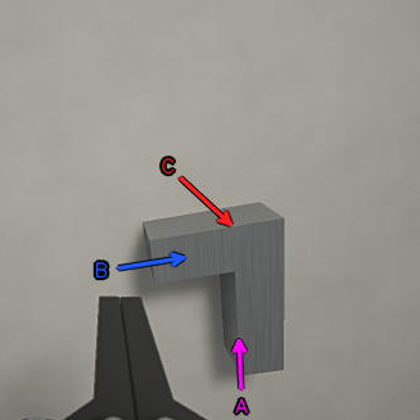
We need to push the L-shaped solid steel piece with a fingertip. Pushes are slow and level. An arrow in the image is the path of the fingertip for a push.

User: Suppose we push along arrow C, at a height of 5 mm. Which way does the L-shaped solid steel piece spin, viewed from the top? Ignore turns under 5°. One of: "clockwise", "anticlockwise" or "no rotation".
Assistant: clockwise
